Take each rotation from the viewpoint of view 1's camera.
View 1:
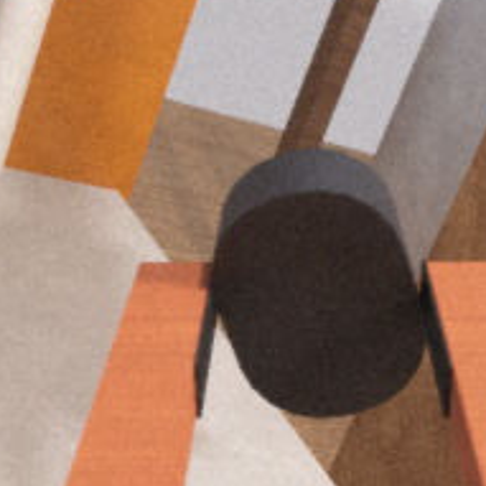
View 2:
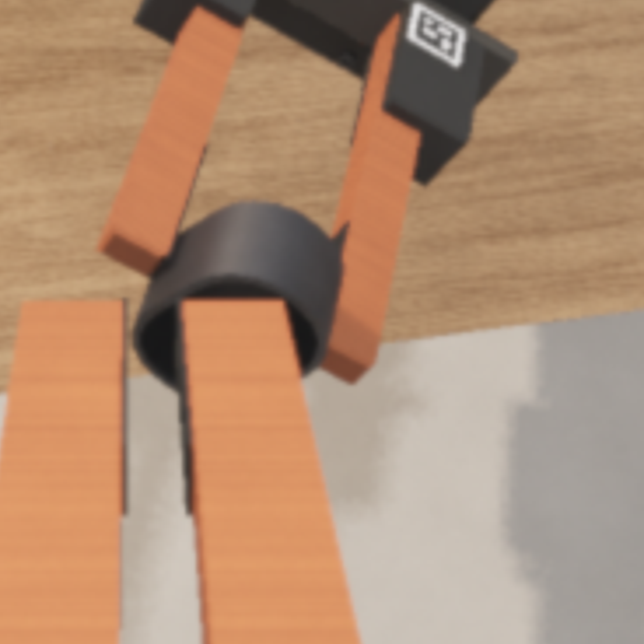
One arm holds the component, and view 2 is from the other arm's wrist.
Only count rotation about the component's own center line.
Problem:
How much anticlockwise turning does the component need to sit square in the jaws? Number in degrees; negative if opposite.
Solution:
-17
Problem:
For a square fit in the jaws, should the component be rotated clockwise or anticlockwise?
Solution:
Clockwise
